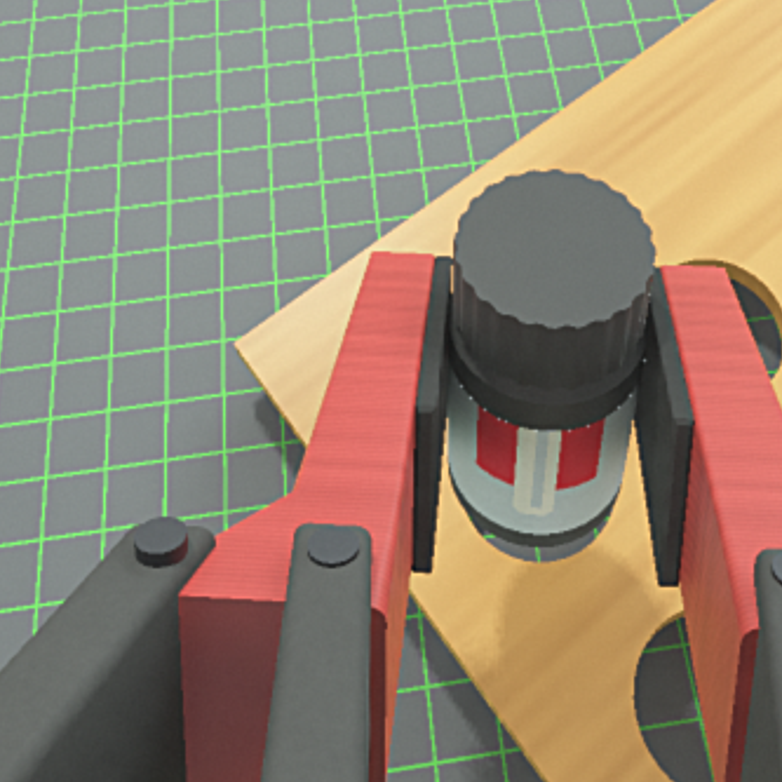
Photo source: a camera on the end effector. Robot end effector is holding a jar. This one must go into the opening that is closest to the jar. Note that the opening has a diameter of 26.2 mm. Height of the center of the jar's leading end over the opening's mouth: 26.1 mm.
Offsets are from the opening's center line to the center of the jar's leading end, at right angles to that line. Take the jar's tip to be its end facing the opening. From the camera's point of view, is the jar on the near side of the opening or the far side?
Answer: The near side.
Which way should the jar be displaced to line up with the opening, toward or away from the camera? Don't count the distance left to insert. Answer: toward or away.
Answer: away
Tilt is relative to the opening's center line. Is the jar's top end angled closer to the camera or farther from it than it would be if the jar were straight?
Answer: It's angled farther from the camera.
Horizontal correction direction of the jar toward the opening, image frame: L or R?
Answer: R
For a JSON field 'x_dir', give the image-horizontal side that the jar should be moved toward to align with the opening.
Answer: right
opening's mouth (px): (537, 477)
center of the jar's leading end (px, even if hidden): (534, 468)
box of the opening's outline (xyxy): [458, 399, 616, 562]
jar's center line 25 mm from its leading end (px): (543, 367)
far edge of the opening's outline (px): (546, 400)
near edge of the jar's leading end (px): (526, 539)
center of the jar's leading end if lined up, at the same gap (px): (544, 422)
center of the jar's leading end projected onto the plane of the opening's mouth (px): (529, 520)
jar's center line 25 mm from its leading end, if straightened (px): (541, 406)
